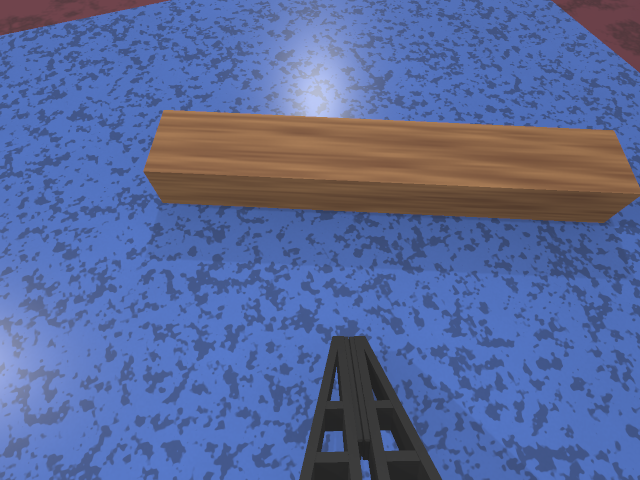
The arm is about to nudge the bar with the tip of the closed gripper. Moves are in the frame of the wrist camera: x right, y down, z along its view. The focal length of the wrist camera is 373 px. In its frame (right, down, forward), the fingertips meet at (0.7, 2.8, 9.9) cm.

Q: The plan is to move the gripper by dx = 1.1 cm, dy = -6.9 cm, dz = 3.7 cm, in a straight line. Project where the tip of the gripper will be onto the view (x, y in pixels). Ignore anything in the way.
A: (372, 126)

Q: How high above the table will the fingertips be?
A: 0.8 cm

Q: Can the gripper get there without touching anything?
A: No

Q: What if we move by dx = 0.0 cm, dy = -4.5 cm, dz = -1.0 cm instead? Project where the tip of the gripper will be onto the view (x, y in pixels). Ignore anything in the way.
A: (351, 165)

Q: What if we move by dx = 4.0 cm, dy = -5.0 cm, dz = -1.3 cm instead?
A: (525, 143)

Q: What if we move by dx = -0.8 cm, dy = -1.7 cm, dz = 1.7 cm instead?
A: (318, 273)
